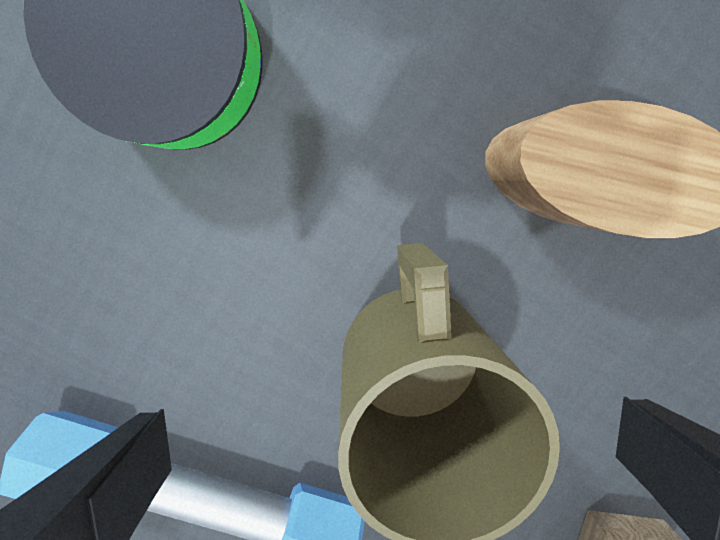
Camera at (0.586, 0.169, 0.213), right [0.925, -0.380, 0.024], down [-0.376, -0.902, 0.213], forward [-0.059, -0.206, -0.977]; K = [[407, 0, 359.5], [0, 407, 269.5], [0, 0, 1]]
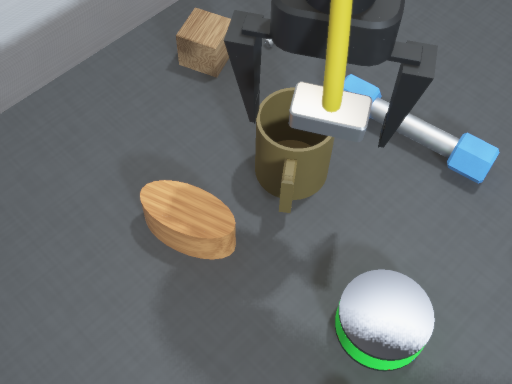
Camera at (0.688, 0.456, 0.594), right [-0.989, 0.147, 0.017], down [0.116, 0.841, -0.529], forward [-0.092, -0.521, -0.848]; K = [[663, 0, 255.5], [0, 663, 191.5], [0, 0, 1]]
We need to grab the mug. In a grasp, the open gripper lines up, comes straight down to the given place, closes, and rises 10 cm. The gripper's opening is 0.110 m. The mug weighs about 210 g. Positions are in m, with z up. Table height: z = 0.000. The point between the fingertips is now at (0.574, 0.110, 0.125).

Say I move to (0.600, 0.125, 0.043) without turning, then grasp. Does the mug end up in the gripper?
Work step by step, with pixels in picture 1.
Open fingertips: (290, 270) and (545, 265)
Their height above the table: 0.043 m
Way in: clear.
The fingers overlap it by 0.032 m from their tips.
Width at the pads: 0.012 m
Once gripped, the pads press on it head-on.
Weight: about 210 g
Center of mass: (423, 376), 0.055 m horizontally from the middle of where it's gripped
The pads can hold that.
Answer: Yes.
